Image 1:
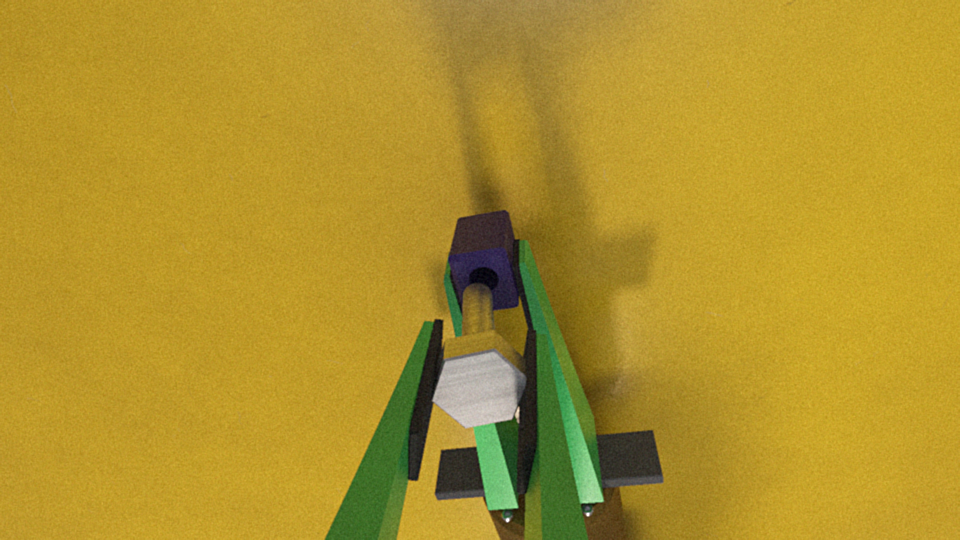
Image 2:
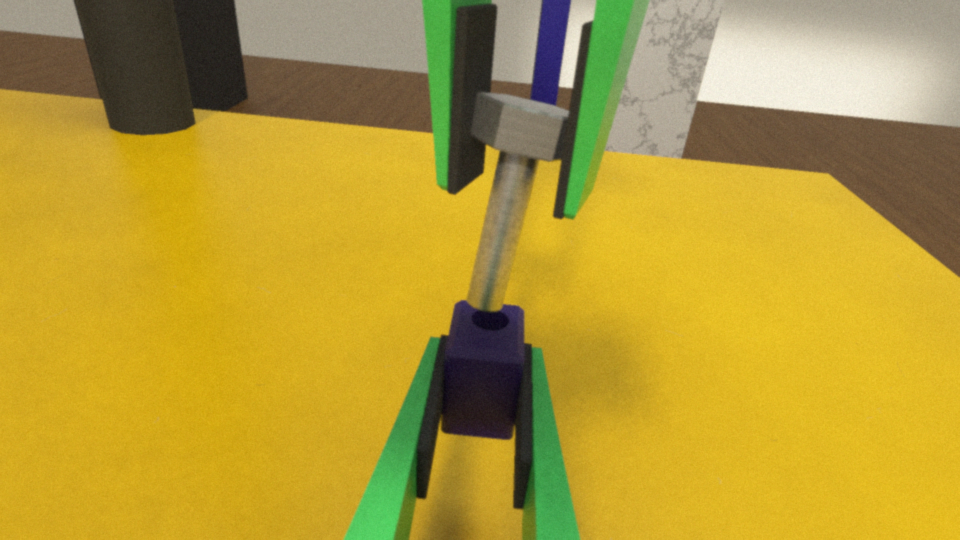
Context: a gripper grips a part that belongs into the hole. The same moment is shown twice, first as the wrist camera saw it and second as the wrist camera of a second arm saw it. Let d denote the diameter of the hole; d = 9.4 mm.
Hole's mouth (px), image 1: (483, 279)
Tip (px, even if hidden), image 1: (477, 295)
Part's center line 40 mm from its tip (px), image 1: (479, 374)
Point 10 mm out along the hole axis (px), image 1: (481, 299)
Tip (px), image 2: (483, 303)
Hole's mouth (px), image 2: (490, 319)
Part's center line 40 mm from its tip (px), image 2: (524, 135)
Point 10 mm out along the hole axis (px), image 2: (494, 284)
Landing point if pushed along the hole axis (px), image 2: (482, 322)
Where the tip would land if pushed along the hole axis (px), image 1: (478, 285)
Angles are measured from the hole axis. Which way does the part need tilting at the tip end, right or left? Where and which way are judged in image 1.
Right
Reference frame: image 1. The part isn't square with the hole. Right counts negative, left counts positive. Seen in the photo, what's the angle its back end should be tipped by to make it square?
4°
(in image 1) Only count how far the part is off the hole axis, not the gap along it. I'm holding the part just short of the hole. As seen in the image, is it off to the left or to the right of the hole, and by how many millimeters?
To the left, 1.2 mm
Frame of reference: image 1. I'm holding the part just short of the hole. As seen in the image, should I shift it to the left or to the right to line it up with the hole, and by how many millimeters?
To the right, 1.2 mm
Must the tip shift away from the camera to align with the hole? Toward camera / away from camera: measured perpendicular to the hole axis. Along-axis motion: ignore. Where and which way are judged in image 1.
No
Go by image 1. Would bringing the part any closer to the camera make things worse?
No
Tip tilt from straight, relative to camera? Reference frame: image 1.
9° away from the camera.
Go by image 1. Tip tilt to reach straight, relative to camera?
9° toward the camera.
